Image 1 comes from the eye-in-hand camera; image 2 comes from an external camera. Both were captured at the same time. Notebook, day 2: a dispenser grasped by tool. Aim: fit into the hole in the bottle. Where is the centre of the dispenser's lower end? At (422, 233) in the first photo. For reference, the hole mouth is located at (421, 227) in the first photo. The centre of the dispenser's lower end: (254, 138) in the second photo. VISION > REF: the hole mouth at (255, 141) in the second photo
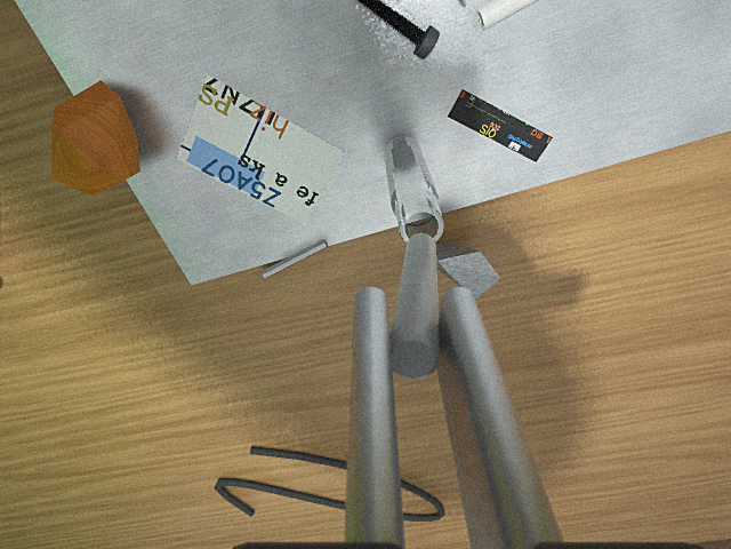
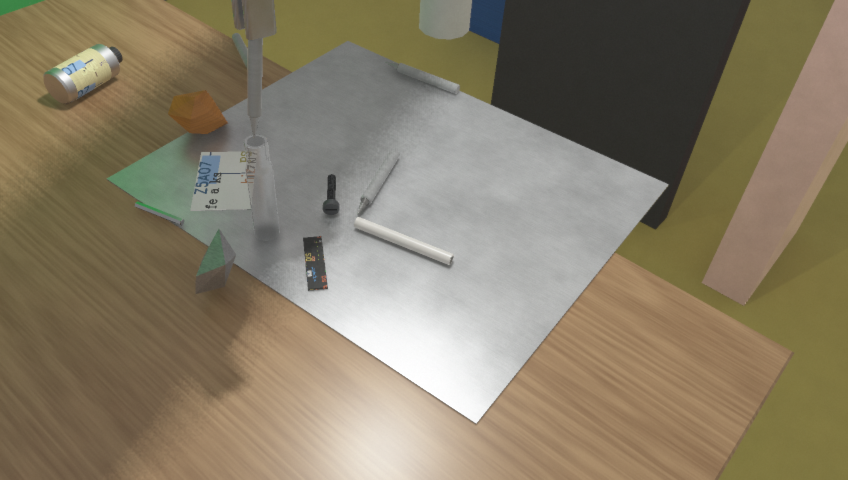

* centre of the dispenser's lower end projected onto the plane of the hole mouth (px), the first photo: (421, 229)
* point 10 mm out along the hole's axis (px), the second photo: (254, 131)
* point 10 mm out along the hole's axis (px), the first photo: (424, 238)
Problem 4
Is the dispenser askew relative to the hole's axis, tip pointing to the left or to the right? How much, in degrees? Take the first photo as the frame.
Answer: right, 5°
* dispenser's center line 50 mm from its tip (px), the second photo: (254, 77)
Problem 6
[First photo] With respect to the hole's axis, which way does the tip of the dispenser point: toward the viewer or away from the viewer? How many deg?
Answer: away, 13°
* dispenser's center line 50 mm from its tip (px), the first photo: (419, 276)
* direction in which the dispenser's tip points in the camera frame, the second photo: [-0.12, 0.86, 0.50]
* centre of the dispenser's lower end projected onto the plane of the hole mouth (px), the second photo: (254, 141)
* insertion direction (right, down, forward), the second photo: [-0.05, 0.72, 0.69]
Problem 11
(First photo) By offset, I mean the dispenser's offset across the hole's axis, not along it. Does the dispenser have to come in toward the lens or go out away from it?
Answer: in
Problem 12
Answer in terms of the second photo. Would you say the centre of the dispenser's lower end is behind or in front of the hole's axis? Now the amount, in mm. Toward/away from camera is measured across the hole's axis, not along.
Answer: in front, 0.3 mm
